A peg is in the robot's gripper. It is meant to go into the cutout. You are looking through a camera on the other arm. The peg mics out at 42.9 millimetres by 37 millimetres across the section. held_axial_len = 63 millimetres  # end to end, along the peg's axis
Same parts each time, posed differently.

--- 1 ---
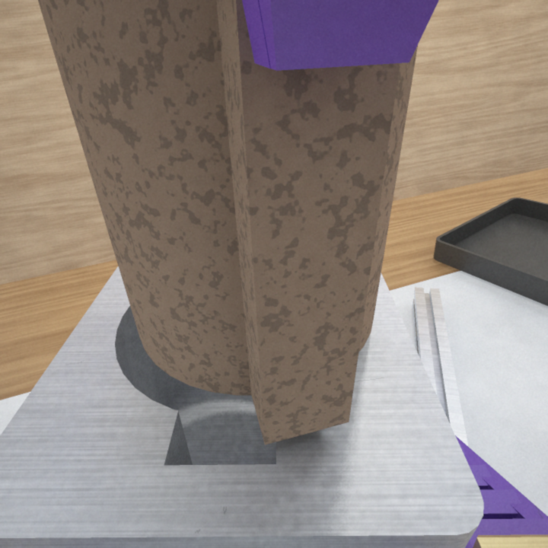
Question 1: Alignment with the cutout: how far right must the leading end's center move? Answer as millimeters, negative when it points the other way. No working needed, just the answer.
-3
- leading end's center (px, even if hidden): (257, 308)
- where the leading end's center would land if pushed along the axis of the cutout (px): (257, 314)
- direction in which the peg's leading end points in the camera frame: [0.02, 0.84, 0.54]

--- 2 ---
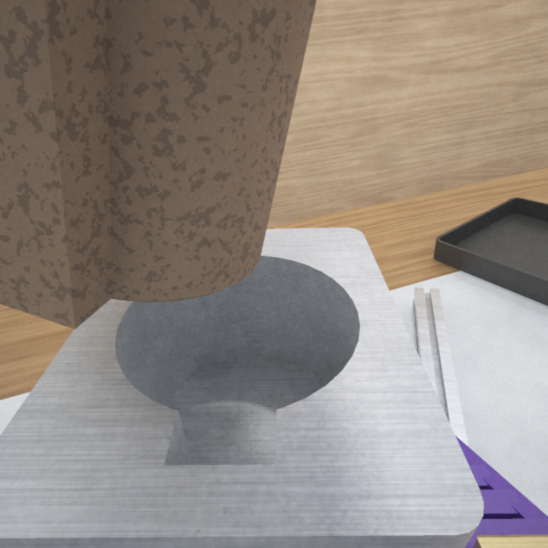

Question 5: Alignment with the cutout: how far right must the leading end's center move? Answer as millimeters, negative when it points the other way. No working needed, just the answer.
12
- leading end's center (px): (151, 239)
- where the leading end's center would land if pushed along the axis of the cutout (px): (163, 292)
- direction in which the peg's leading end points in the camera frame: [-0.21, 0.84, 0.51]

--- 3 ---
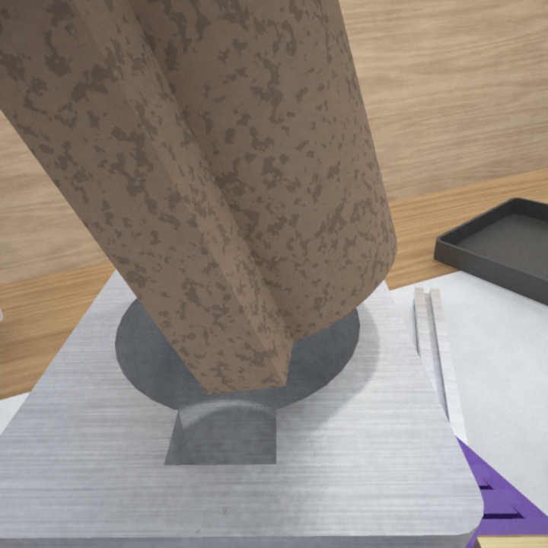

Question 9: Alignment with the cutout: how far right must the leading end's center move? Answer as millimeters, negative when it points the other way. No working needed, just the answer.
-8
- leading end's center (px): (283, 272)
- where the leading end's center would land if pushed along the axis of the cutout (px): (283, 302)
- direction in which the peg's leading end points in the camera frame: [0.37, 0.79, 0.48]

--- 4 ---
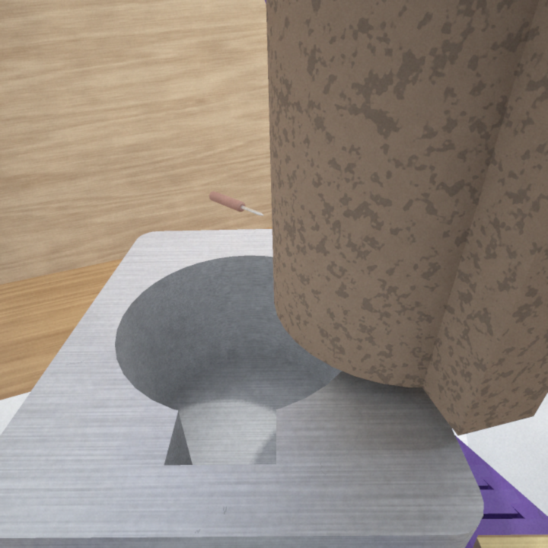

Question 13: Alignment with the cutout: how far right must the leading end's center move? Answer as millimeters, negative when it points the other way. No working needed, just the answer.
-24
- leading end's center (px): (385, 302)
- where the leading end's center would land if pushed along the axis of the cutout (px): (384, 309)
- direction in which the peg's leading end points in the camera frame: [0.02, 0.84, 0.54]
